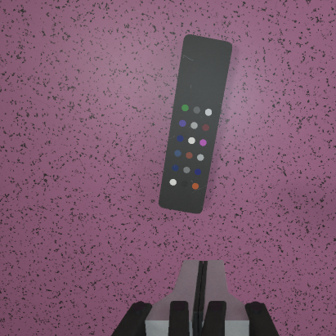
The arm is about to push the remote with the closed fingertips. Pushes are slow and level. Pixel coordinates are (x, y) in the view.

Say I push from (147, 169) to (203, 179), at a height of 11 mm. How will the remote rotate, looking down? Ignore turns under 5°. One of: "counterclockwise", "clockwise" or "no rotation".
counterclockwise
